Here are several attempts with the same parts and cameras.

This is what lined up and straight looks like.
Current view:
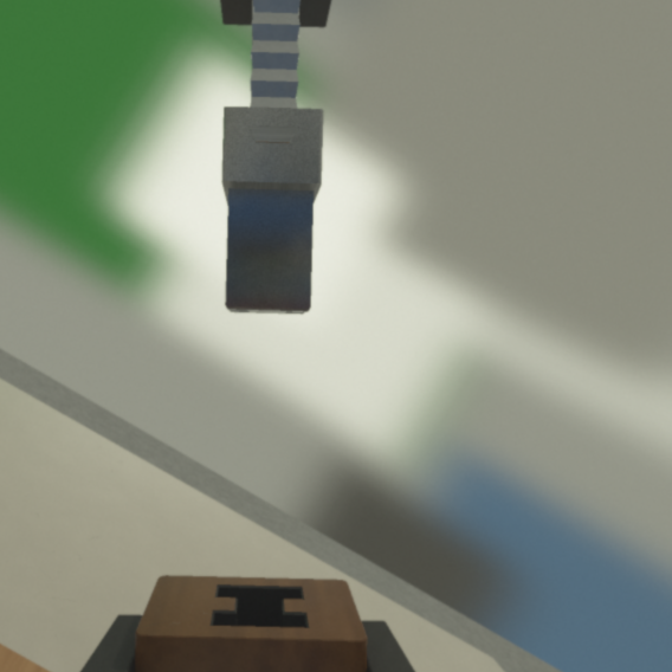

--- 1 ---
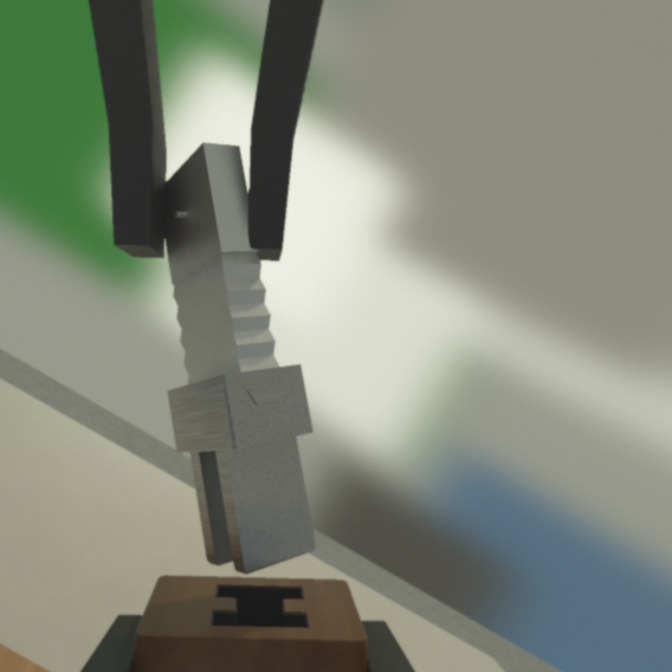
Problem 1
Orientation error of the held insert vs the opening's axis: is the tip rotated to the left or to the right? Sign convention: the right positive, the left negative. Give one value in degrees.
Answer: 11
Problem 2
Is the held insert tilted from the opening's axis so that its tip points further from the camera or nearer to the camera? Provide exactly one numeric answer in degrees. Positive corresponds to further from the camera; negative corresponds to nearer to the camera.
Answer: -7
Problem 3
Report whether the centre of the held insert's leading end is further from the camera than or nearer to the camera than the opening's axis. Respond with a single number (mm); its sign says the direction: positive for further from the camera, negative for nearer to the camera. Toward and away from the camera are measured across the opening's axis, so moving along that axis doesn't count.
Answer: 0
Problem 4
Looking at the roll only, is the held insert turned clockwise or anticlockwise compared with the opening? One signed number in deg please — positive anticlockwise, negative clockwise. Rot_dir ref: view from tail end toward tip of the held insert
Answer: 31
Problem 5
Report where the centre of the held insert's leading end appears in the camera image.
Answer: (260, 557)
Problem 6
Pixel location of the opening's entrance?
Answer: (259, 604)
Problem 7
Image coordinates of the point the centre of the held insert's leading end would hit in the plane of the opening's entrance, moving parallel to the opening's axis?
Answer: (259, 604)
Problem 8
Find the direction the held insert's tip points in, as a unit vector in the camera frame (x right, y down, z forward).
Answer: [0.17, 0.98, -0.13]

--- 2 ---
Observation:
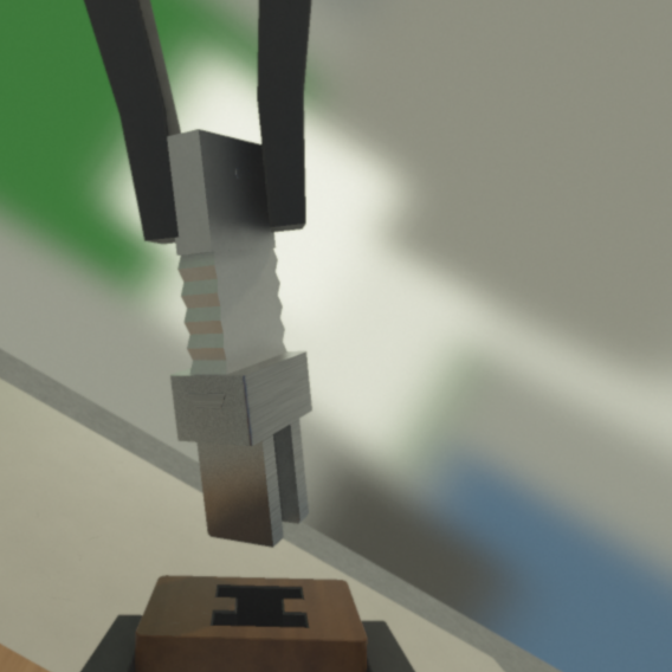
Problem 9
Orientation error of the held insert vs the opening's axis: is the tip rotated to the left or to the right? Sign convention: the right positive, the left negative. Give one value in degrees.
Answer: 7
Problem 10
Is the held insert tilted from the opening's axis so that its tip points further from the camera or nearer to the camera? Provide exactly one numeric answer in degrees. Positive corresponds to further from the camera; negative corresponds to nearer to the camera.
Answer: 7
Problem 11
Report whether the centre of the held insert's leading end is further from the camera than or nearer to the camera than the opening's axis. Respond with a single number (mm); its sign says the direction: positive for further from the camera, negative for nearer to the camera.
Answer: 12
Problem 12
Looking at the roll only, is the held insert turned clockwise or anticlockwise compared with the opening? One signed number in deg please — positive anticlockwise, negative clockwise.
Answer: -31
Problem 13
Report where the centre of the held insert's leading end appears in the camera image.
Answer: (259, 526)
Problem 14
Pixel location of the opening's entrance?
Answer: (259, 604)
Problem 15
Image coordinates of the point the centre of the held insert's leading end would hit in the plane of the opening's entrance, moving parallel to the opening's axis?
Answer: (258, 582)
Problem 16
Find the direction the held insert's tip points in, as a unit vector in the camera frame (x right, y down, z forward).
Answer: [0.10, 0.99, 0.10]

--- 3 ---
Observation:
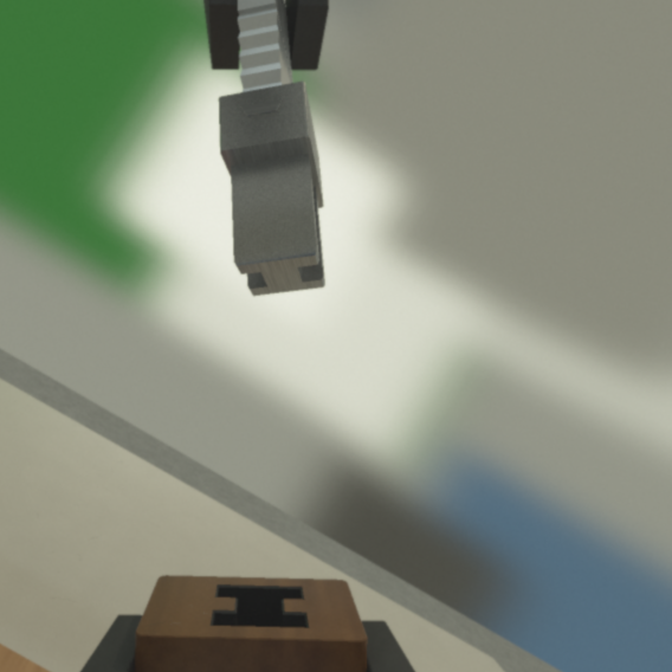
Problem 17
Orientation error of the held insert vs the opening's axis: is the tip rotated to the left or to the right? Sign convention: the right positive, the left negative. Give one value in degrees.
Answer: 4
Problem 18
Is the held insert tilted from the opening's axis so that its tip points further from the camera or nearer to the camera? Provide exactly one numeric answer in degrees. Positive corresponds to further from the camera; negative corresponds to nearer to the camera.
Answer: -20
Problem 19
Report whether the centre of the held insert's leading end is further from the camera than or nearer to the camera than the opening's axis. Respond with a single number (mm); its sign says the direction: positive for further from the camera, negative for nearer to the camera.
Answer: 1
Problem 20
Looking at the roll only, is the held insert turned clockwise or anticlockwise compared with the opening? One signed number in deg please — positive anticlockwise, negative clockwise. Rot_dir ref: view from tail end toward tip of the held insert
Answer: -12
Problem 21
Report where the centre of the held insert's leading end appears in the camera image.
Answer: (282, 277)
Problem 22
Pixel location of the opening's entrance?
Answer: (259, 604)
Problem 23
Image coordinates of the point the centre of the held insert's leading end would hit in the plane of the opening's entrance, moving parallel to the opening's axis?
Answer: (273, 602)
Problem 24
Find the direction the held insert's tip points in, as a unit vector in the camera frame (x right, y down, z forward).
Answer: [0.05, 0.94, -0.35]
